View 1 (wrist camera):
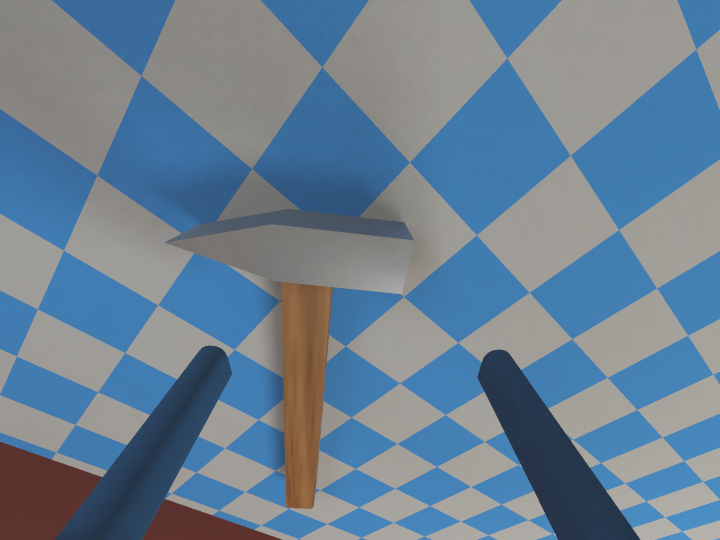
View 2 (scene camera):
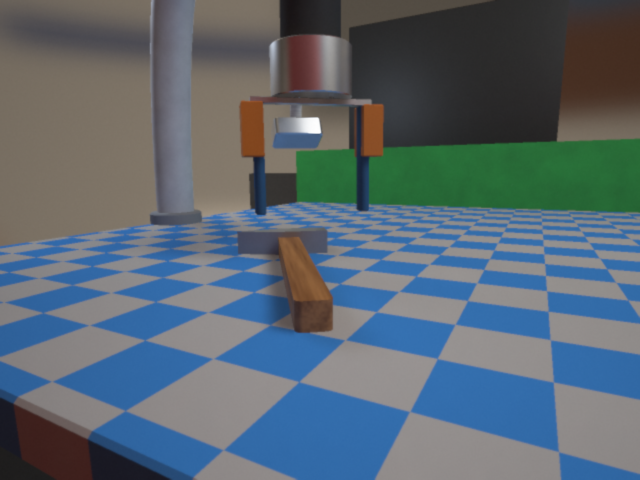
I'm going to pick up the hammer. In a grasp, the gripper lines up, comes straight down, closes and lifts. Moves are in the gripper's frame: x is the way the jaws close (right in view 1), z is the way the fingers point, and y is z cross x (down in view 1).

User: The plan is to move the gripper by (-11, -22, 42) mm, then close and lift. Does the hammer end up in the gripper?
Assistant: Yes
